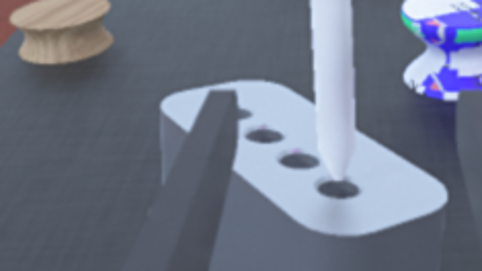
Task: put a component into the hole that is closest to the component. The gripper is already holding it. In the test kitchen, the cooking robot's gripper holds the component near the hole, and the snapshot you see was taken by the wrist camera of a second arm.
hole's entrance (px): x=339, y=186
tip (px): x=338, y=178
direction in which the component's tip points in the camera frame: [0.03, 0.95, 0.32]
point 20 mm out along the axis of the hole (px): x=344, y=103
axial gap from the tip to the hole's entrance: 2.0 mm
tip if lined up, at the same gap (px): x=339, y=178
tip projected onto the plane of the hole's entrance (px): x=337, y=186
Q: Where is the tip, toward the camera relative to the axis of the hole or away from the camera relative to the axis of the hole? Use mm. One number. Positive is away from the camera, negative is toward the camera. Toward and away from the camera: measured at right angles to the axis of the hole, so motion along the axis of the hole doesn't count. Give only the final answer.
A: -0.2
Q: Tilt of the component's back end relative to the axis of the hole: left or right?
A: left
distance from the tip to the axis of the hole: 0.3 mm
